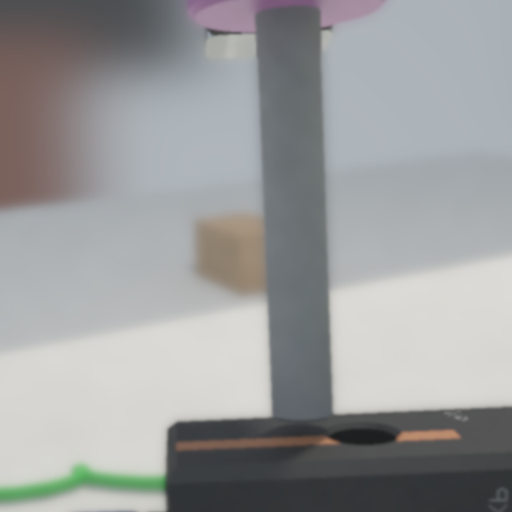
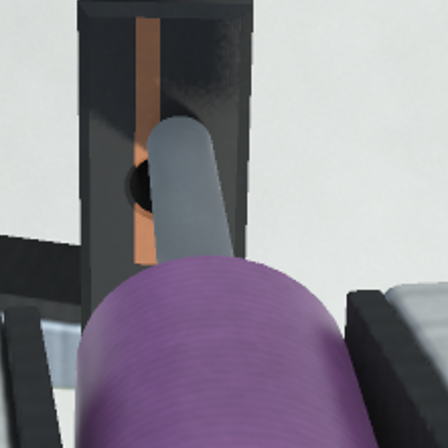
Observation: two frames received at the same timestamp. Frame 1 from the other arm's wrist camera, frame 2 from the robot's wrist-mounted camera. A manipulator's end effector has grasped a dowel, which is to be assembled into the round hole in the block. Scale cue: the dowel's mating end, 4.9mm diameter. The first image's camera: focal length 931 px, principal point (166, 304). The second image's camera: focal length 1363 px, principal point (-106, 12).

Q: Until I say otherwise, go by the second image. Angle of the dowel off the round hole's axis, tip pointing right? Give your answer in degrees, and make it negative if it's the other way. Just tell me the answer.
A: -4

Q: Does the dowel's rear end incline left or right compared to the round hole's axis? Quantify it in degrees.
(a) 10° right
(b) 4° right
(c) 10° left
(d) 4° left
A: b

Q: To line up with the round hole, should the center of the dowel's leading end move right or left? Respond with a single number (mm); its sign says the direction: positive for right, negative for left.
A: -1.1

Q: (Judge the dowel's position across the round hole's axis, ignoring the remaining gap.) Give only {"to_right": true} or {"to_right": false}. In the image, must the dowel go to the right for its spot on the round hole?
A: {"to_right": false}

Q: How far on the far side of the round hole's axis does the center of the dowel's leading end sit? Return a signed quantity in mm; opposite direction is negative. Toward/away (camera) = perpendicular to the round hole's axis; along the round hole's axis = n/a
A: -4.5

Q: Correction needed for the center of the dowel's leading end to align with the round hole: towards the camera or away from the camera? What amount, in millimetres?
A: 4.5 mm away

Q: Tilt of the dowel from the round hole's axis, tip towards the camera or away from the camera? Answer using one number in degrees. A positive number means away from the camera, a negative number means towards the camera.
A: 0

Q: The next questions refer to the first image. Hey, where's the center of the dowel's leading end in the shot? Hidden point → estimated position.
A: (302, 416)

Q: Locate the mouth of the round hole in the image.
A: (362, 433)

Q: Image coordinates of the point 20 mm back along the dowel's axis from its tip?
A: (292, 158)

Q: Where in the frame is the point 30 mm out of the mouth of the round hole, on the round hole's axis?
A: (356, 30)

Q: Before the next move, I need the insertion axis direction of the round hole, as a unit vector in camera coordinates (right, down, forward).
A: [0.05, 0.99, 0.16]

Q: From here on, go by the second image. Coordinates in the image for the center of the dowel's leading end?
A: (179, 144)

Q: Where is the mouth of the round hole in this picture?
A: (162, 188)

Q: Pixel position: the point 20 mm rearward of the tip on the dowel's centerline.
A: (196, 273)

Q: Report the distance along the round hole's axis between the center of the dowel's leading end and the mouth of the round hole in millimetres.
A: 1.2 mm

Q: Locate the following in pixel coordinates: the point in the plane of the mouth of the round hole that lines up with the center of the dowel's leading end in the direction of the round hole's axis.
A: (179, 137)

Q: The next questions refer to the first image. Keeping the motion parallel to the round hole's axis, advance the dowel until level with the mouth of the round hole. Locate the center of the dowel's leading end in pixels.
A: (302, 430)
